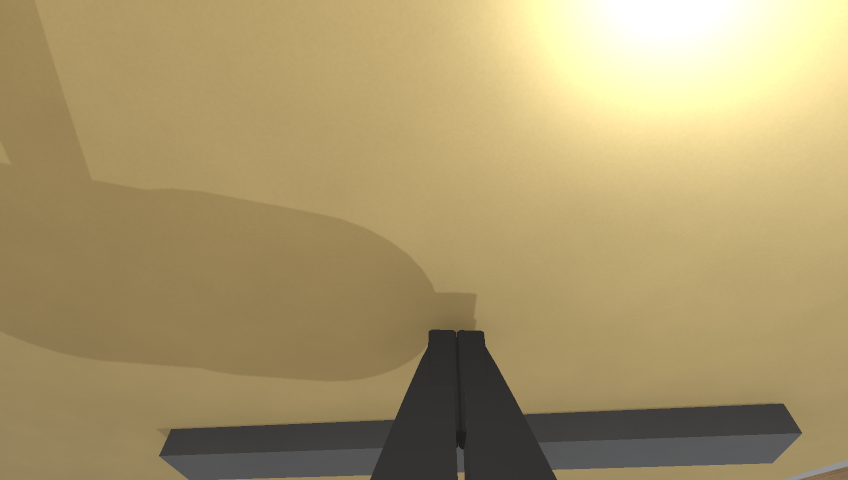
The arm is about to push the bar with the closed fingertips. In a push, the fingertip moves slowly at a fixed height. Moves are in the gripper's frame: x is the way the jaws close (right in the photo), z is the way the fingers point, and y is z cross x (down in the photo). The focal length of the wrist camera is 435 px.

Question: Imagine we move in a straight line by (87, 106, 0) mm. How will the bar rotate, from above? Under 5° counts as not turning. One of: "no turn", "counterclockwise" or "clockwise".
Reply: clockwise

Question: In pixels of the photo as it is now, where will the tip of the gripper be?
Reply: (618, 471)

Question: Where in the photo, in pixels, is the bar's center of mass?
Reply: (459, 445)

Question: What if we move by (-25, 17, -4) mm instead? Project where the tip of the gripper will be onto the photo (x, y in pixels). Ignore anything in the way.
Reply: (382, 376)

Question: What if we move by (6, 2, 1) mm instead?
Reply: (473, 342)

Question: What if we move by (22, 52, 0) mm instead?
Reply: (502, 415)

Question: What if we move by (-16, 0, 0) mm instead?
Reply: (408, 339)
